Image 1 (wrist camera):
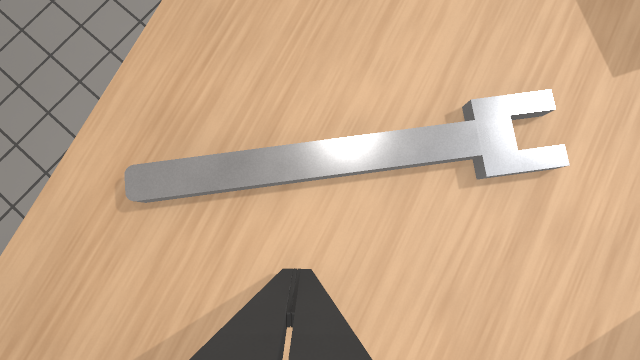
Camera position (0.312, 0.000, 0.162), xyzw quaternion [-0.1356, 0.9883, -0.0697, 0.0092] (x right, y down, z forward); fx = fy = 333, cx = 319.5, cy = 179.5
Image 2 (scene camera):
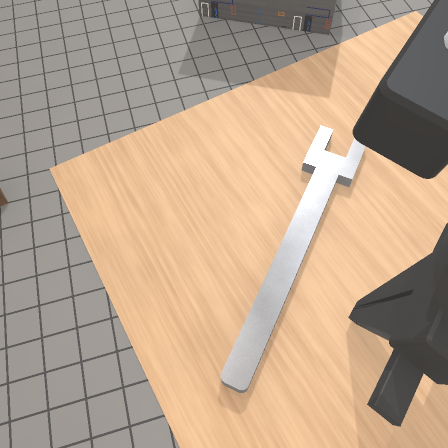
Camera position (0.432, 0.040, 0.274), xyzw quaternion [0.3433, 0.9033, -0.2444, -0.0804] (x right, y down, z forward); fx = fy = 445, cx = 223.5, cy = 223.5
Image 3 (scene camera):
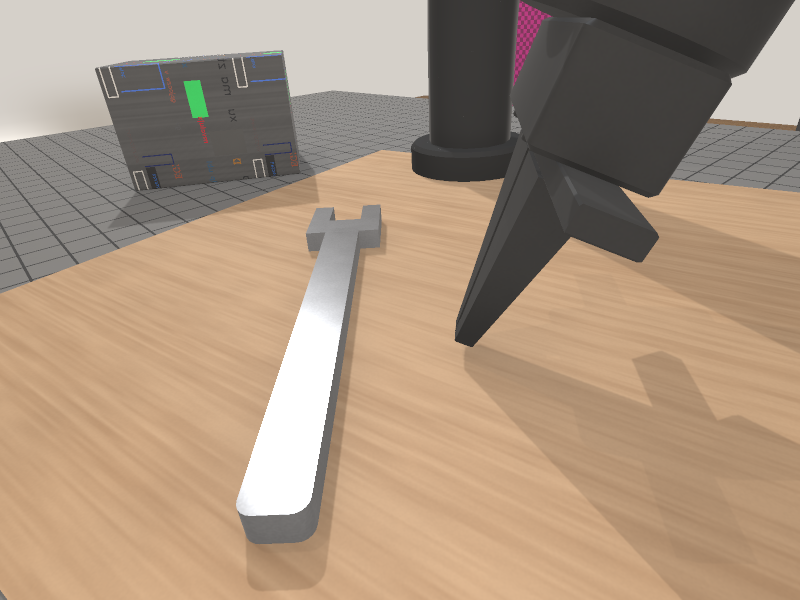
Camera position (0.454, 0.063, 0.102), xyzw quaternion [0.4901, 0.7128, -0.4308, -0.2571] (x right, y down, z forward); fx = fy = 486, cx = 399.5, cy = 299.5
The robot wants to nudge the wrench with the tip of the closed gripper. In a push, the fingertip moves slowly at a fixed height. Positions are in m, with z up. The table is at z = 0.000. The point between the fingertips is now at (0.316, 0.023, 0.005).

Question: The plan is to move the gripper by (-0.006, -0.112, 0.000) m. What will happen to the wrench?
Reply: It slides, and turns clockwise by about 35° (seen from above).

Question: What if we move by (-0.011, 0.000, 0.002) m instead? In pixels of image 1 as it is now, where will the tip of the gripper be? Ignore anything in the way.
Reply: (319, 281)

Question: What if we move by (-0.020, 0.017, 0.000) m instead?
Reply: (328, 324)

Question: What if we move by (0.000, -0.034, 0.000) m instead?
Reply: (317, 202)

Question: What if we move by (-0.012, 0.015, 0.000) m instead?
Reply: (312, 314)
